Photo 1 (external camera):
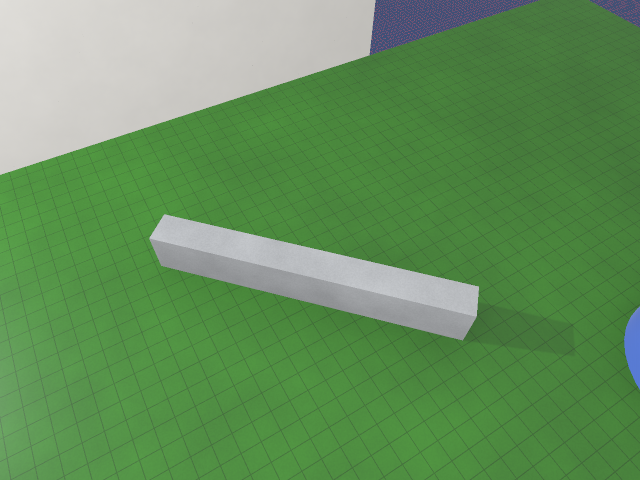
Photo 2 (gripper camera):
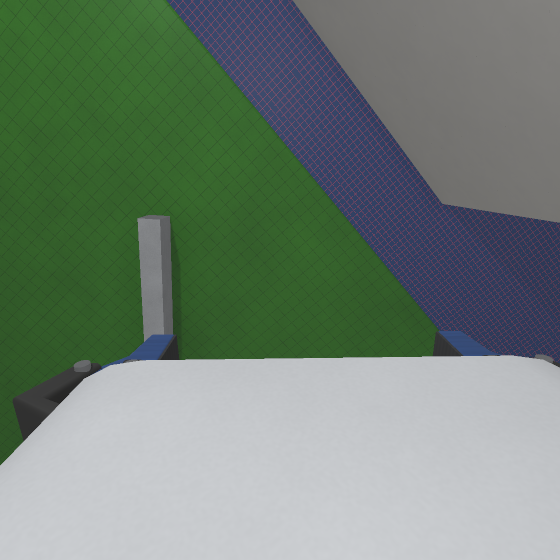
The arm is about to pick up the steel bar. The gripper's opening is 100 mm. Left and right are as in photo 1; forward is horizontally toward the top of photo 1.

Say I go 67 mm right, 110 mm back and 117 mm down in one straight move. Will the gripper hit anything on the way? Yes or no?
No
